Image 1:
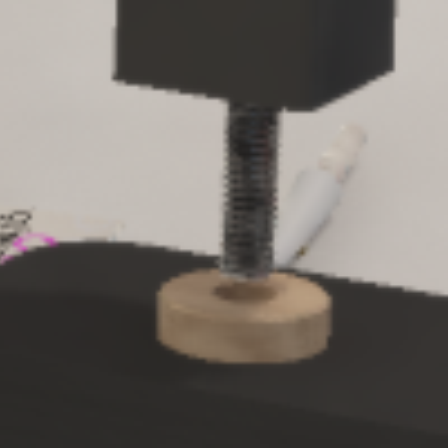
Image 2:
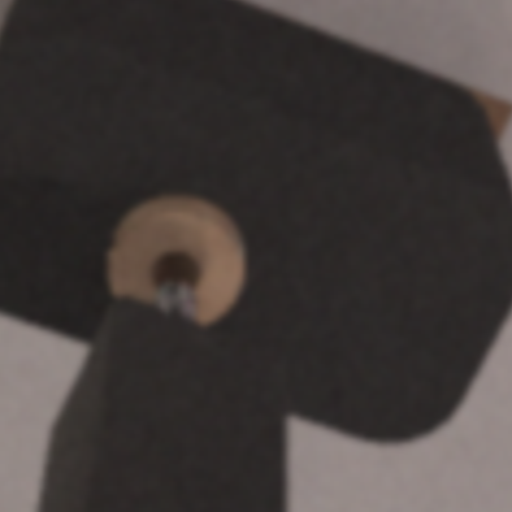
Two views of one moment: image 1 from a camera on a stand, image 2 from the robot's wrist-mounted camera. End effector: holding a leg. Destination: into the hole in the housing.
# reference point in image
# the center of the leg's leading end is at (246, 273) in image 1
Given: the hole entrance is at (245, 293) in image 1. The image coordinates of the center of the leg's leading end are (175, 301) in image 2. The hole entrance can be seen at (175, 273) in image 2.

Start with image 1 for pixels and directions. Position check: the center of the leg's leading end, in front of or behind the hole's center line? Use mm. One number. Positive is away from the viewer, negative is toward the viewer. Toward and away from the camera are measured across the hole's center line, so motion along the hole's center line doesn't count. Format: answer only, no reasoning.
-2
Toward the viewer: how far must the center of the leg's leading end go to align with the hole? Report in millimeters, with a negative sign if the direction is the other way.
-2
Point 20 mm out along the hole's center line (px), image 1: (252, 109)
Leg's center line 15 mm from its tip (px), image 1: (252, 134)
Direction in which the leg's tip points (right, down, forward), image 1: [-0.06, 0.93, 0.37]
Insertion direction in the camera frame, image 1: [-0.06, 0.93, 0.37]
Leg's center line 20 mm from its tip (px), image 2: (168, 391)
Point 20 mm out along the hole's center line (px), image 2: (168, 360)
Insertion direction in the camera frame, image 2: [-0.01, -0.31, 0.95]
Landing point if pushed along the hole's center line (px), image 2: (176, 289)
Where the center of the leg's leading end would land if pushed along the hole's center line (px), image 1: (245, 299)
